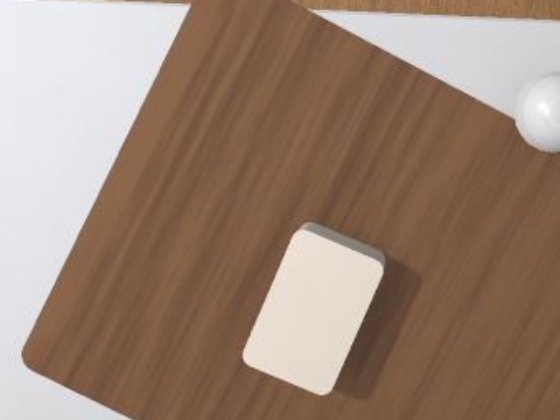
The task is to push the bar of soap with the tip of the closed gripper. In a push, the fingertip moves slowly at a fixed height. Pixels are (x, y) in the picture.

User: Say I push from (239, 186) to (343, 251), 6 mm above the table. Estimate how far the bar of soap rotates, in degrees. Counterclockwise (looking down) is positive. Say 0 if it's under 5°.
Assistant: -33
